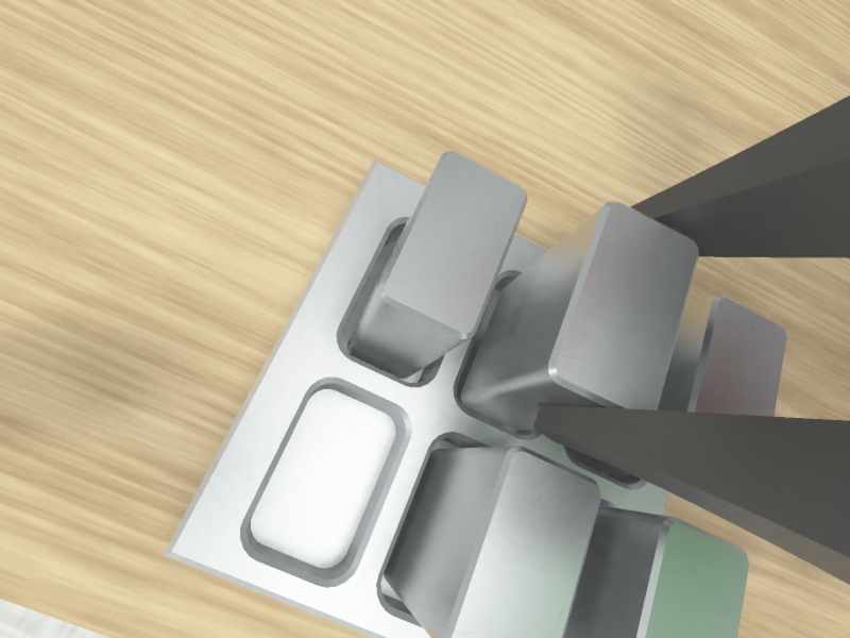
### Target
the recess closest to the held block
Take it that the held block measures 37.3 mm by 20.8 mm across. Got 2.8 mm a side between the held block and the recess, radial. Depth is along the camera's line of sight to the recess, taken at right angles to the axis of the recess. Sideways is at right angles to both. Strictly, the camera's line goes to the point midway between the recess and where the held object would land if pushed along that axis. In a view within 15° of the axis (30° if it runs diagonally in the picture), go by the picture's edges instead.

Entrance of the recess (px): (520, 351)
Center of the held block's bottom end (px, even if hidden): (514, 356)
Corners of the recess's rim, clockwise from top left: (504, 267), (580, 307), (537, 442), (451, 402)
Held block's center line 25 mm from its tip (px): (552, 339)
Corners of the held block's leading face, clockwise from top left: (505, 287), (563, 315), (523, 429), (461, 400)
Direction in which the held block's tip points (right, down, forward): [-0.20, 0.23, 0.95]
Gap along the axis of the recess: 1.2 mm
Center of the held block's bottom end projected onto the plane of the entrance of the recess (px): (512, 357)
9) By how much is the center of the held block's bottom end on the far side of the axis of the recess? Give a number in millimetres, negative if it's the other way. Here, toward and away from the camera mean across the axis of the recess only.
-2.9
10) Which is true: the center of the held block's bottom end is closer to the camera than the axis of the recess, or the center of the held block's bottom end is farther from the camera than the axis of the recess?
Closer
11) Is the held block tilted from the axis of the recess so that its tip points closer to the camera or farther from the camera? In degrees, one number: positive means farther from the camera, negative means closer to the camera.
3
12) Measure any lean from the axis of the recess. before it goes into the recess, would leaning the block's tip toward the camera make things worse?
no
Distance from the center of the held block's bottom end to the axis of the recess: 3.0 mm
